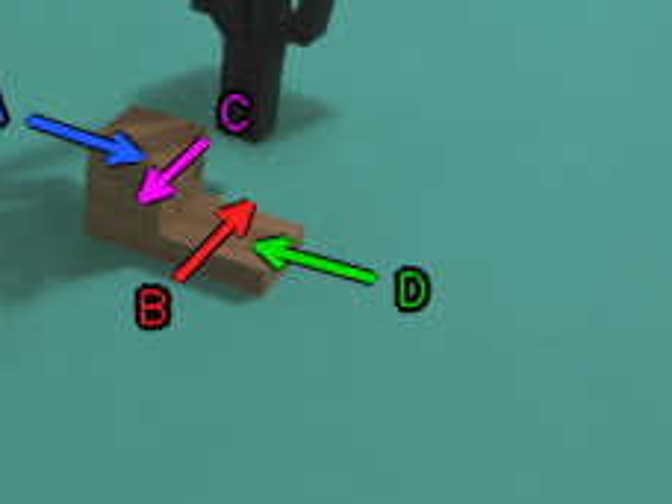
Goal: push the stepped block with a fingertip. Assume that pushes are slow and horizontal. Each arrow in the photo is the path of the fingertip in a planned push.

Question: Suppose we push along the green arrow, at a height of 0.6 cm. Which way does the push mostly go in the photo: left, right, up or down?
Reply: left

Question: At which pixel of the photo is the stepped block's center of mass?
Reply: (169, 199)

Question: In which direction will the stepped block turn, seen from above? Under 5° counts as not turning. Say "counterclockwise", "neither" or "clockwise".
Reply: neither
